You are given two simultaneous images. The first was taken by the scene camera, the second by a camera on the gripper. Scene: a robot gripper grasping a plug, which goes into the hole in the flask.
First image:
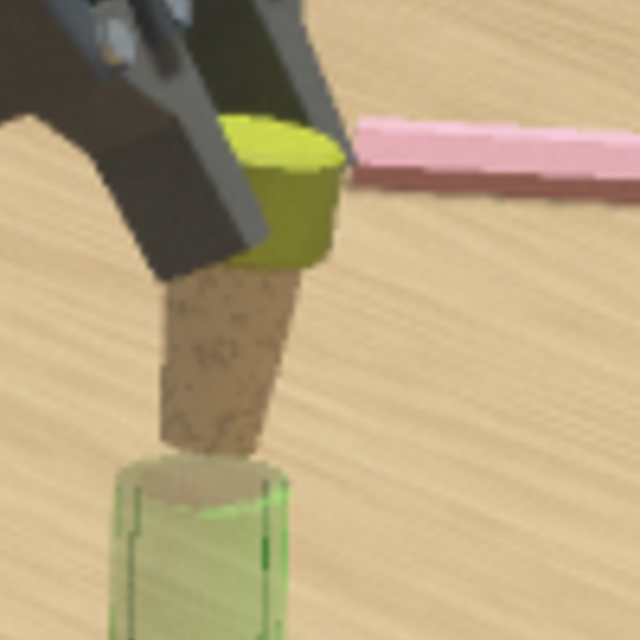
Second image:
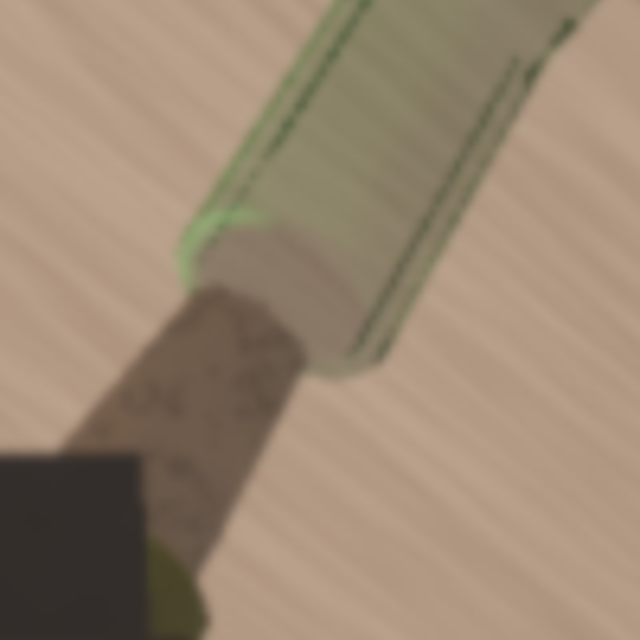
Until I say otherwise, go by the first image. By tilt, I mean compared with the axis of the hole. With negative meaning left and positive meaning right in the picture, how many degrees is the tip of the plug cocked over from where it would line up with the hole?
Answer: -7°

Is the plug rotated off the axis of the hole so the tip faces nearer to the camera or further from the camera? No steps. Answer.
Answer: Nearer

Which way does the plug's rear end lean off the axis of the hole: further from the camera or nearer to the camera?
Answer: Further

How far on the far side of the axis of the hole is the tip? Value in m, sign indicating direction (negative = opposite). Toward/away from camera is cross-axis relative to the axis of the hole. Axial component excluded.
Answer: -0.0010

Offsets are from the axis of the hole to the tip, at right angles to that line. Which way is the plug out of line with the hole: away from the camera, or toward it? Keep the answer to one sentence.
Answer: It is out of line toward the camera.
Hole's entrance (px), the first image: (202, 483)
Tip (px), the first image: (207, 443)
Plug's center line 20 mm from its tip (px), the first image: (236, 257)
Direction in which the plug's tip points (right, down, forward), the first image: [-0.17, 0.97, 0.17]
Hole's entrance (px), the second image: (282, 297)
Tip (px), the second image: (247, 331)
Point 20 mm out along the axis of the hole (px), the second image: (167, 491)
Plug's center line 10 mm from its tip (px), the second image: (180, 433)
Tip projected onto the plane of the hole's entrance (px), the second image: (274, 287)
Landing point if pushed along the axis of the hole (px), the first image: (206, 486)
